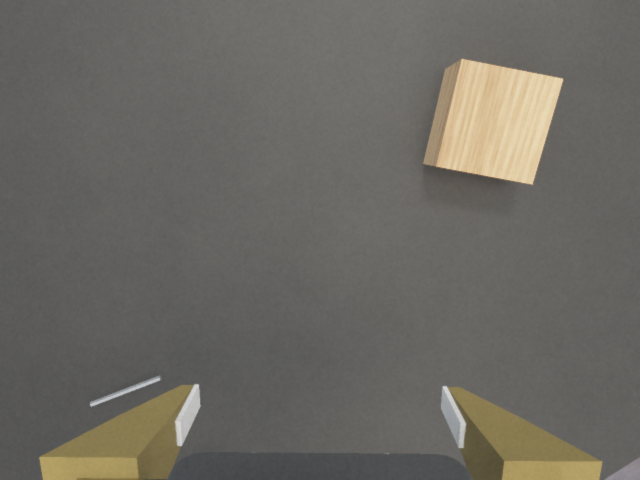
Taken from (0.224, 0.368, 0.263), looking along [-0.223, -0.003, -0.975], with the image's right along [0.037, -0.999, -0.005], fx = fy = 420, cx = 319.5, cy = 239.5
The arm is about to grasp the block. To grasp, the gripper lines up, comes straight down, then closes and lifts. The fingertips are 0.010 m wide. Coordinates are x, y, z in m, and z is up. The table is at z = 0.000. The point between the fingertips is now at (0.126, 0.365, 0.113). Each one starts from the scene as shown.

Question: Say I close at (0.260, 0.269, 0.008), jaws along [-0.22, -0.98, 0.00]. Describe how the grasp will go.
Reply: It's held firmly, and lifts cleanly.

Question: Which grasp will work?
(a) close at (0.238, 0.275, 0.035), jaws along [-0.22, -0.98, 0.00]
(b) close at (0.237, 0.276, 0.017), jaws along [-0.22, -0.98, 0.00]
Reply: (b)

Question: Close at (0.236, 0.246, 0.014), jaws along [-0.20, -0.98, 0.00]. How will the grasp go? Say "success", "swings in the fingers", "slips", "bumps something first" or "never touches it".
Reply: bumps something first

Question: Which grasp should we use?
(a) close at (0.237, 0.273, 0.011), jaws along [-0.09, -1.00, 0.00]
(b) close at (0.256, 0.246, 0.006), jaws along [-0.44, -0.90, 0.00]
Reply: (a)

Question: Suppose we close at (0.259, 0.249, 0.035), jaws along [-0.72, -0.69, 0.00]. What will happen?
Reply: The fingers miss it, and close on air.

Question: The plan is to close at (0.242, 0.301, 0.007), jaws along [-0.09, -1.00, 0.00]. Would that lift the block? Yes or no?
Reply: No

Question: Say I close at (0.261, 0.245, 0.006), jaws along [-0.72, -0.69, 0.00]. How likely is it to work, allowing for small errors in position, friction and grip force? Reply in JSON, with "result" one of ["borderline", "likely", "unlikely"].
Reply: {"result": "unlikely"}

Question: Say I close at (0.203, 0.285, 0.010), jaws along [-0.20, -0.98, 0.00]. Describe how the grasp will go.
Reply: A finger catches its edge, and pushes it aside.

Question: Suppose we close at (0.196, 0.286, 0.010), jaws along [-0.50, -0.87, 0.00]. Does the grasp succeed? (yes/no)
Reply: no

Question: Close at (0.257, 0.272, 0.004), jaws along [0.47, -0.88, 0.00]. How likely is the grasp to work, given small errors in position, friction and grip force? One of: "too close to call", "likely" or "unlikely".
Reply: too close to call
